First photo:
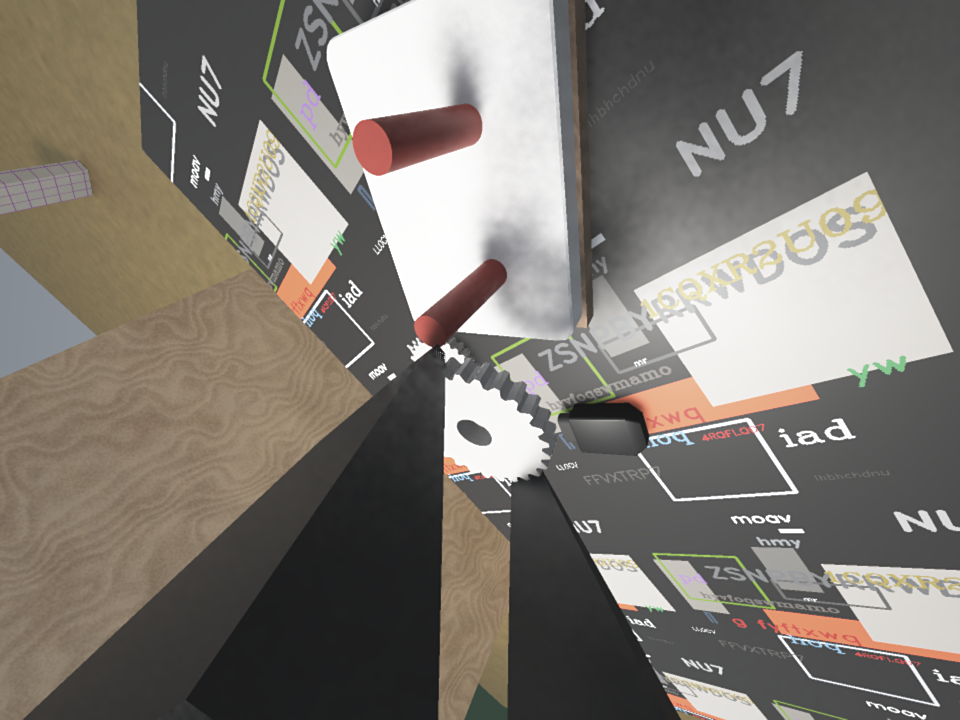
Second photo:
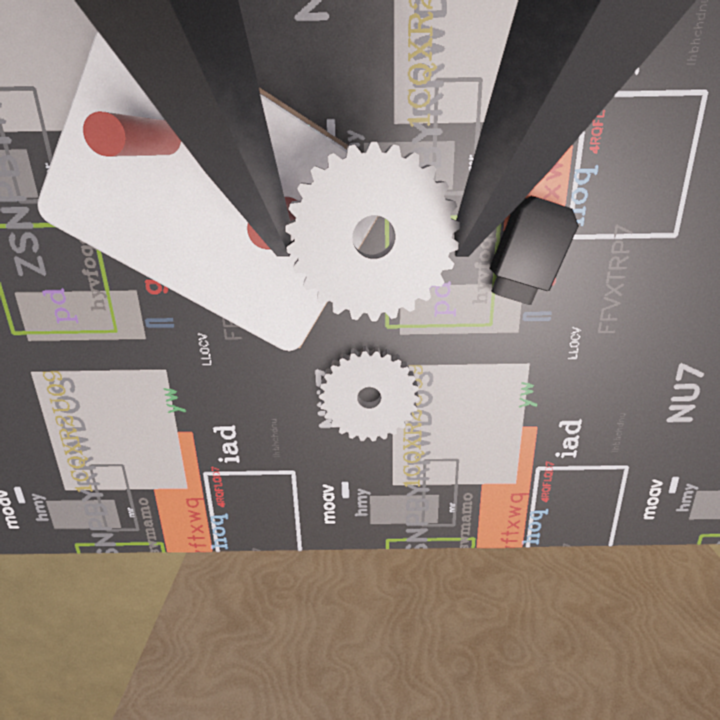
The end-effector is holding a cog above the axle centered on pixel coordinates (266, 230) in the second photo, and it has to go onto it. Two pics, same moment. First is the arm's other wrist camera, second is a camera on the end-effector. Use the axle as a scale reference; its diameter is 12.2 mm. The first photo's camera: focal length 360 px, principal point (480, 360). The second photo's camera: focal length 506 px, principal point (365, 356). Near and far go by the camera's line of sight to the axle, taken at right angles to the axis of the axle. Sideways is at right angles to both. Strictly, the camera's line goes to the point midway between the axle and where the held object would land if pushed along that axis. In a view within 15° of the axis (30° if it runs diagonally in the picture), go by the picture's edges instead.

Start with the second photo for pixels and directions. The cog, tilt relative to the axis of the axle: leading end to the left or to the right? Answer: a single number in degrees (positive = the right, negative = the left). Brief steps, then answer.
Leading end at (371, 233)
10 mm back along its center line: (374, 238)
If it were straight, that would be at (372, 238)
The difference has a component of 2.7 px to the right
At about 3.53 px/mm, that's 2.7 / 3.53 = 0.8 mm
Its rear end leans asin(0.8 / 10) = 5° that way, so its leading end points to the left
Final answer: -5
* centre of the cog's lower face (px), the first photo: (483, 415)
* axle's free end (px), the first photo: (429, 332)
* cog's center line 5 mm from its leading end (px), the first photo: (477, 426)
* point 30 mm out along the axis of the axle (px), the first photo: (368, 389)
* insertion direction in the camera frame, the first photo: [0.46, -0.57, 0.69]
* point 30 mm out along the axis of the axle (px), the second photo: (245, 247)
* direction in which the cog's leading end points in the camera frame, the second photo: [-0.08, -0.38, 0.92]
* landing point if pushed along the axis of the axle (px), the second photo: (371, 230)
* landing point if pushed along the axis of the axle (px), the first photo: (490, 405)
